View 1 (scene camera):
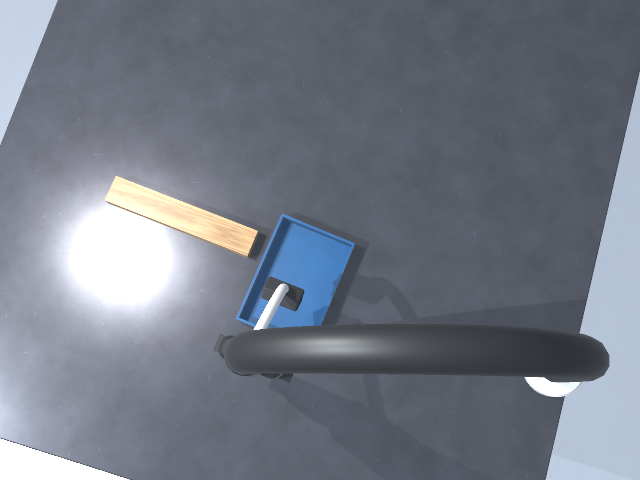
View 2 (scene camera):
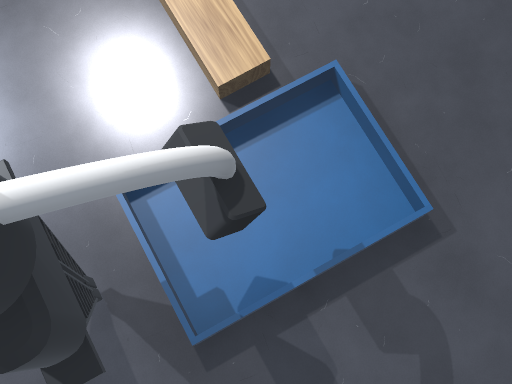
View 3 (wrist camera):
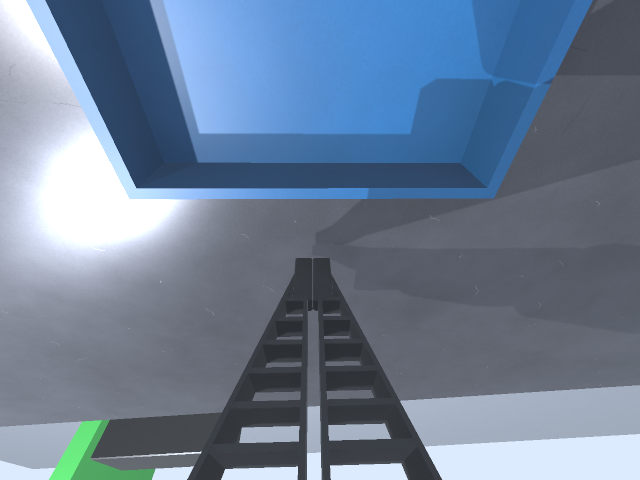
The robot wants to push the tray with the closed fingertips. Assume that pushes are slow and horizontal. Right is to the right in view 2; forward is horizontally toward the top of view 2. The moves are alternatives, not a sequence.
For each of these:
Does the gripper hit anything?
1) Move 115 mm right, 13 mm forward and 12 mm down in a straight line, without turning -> Yes.
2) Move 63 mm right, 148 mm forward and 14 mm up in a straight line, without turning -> Yes.
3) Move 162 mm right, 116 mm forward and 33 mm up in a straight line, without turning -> Yes.
